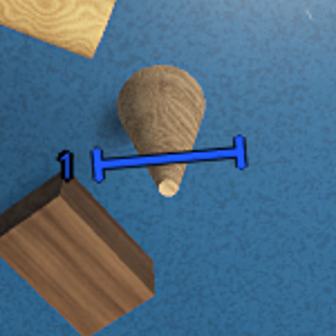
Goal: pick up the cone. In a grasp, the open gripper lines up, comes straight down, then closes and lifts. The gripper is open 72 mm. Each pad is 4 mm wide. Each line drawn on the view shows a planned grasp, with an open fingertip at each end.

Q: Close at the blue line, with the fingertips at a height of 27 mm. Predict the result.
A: A finger catches its edge, and pushes it aside.
